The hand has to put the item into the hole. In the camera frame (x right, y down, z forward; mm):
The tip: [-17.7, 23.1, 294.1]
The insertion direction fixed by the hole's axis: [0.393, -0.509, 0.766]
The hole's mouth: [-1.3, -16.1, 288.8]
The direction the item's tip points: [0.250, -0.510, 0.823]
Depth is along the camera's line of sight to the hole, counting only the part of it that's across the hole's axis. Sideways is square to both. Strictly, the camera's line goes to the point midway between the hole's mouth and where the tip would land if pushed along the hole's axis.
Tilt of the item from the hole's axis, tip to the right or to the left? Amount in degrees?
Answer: Left, 6.4 degrees

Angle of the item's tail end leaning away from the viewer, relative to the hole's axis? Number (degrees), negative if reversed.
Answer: -6.1

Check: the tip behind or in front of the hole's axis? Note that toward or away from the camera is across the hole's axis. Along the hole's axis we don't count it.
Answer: Behind
